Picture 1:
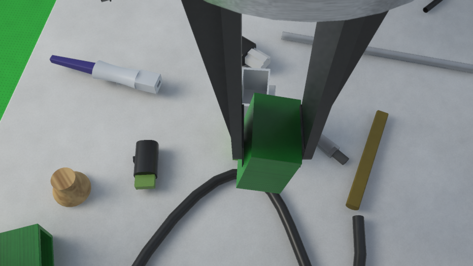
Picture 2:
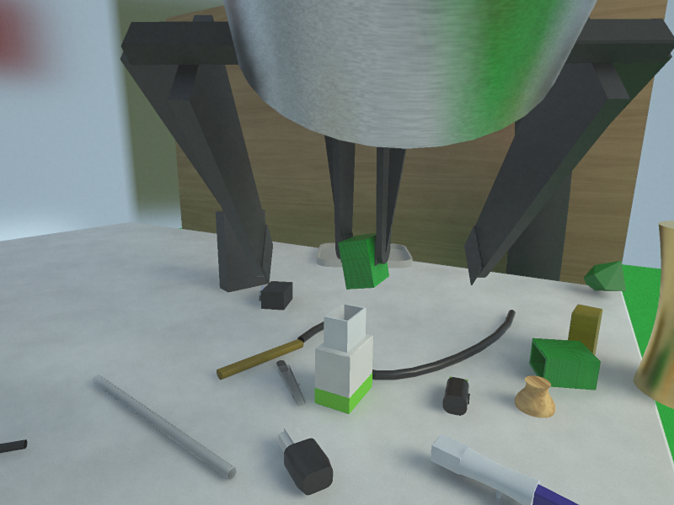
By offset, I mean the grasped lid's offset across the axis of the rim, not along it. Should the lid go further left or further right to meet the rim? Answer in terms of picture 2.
left
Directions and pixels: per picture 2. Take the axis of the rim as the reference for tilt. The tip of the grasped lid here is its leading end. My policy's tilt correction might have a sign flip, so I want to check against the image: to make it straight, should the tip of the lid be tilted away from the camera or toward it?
The tip should be tilted away from the camera.
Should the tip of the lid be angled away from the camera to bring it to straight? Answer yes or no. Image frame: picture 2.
yes
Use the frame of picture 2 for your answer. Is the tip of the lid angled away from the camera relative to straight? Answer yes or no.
no
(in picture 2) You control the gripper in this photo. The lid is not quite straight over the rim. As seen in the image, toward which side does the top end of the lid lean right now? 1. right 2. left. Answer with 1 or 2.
2
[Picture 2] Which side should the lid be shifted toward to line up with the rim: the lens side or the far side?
the lens side
